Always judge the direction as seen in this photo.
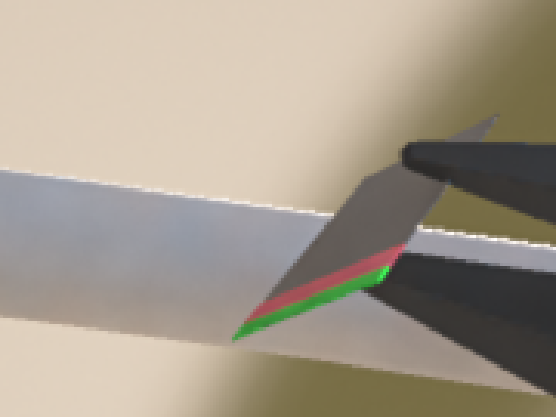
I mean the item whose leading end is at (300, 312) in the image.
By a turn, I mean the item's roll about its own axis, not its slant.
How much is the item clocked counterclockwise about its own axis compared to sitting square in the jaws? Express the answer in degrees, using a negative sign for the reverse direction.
-18

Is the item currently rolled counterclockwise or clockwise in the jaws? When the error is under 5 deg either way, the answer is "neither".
Clockwise
